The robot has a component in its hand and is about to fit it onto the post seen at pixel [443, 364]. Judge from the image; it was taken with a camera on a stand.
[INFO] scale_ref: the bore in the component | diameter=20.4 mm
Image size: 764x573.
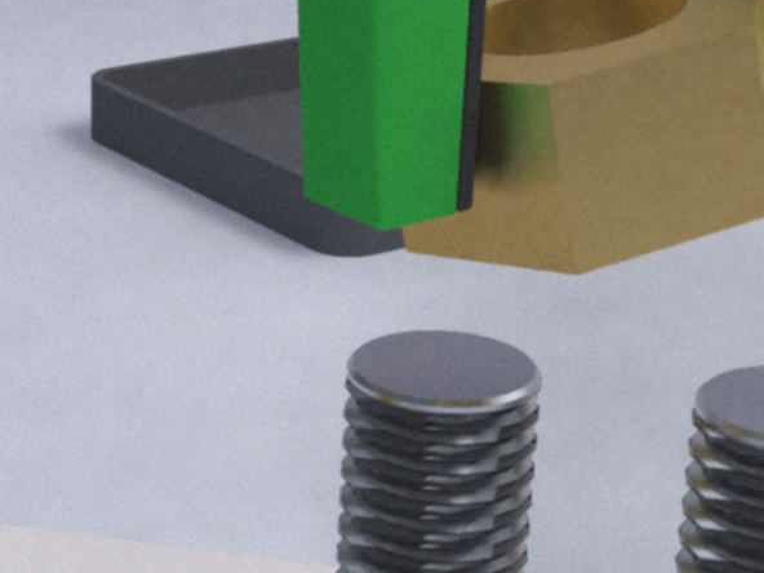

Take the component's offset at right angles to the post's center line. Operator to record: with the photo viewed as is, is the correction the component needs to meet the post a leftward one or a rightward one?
Leftward
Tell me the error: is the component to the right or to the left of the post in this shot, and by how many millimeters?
To the right, 13 millimeters
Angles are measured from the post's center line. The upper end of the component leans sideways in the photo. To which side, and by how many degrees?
Left, 13°
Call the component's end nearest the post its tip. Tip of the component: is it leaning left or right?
Right.
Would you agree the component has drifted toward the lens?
Yes
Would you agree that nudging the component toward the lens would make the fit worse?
Yes
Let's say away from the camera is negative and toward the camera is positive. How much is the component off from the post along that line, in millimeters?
+13 mm
